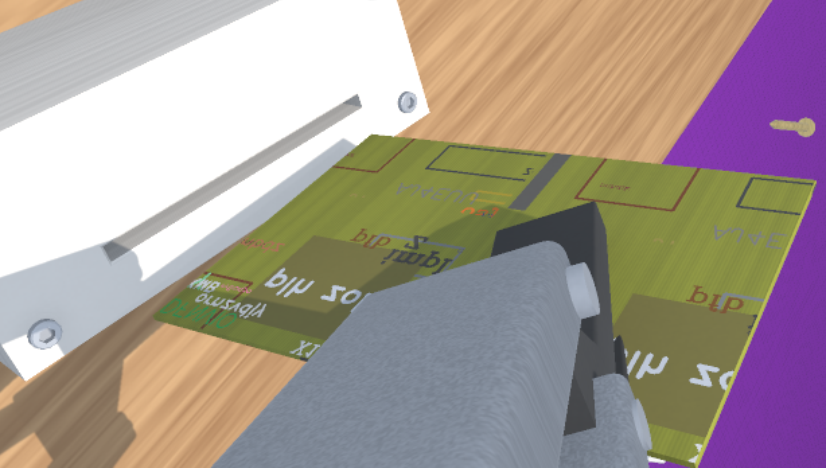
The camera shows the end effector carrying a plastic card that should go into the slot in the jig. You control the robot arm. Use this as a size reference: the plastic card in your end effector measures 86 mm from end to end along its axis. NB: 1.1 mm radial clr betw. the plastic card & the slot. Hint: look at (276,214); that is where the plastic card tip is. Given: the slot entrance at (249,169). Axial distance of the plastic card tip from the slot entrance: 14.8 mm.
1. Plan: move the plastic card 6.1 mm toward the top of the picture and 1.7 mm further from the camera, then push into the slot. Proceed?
Not yet. Tilt the plastic card's rear end 7 deg toward the bottom of the picture and 7 deg nearer to the camera, pivoting on its tip. Then make that move, and guide it straight in.
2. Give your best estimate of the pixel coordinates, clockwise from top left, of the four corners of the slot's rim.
(104,247), (359,94), (363,107), (112,262)
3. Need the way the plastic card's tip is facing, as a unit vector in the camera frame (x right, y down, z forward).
[-0.88, -0.09, 0.47]
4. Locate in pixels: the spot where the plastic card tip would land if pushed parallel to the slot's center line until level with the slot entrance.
(228,197)
